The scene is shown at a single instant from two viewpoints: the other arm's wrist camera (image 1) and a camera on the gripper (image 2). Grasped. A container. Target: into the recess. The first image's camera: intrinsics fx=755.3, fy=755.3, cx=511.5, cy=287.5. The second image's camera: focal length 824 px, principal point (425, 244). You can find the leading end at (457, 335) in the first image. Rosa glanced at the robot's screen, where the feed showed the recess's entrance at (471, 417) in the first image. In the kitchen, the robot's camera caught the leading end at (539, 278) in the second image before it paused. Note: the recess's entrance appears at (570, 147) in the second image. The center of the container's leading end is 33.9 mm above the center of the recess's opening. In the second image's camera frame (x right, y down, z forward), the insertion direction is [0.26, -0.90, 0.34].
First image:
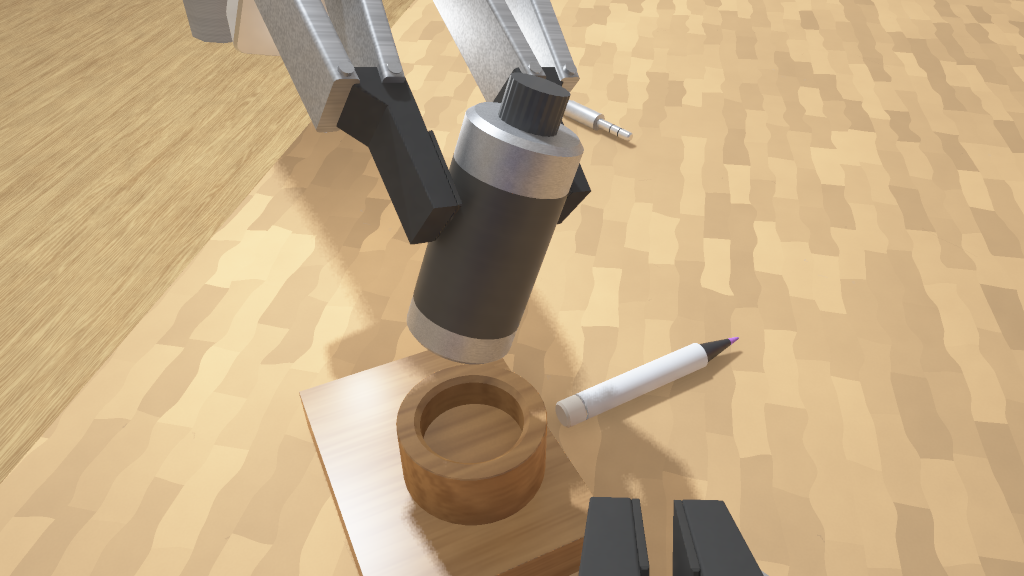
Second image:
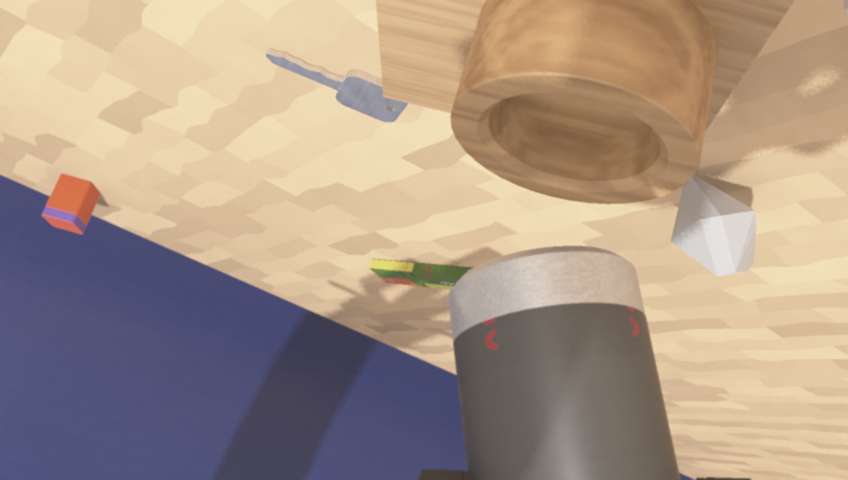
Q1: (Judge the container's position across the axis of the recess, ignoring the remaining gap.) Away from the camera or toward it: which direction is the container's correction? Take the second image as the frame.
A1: Away from the camera.

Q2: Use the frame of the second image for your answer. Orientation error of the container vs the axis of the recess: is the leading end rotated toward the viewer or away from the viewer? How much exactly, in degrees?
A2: Away, 1°

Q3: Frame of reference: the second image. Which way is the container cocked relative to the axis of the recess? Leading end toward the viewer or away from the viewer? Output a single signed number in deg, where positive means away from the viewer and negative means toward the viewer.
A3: 1

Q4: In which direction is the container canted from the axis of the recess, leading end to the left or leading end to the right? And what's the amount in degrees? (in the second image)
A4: Left, 21°

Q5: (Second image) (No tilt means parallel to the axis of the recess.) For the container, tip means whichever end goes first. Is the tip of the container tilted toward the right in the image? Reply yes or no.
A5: no
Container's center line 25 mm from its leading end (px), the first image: (478, 272)
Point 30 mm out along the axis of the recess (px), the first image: (468, 357)
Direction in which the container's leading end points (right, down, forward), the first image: [-0.30, 0.84, 0.45]
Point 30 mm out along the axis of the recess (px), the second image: (540, 273)
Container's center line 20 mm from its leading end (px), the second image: (555, 379)
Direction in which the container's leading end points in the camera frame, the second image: [-0.10, -0.92, 0.39]
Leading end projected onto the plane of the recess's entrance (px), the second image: (574, 129)
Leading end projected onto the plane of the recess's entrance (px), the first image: (462, 402)
